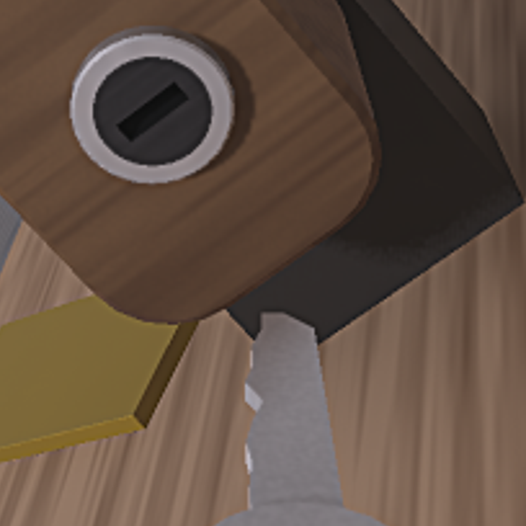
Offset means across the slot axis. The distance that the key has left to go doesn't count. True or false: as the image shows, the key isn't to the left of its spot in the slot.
True
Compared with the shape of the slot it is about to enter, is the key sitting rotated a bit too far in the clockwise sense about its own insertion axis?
Yes
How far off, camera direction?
15 mm too far from the camera.
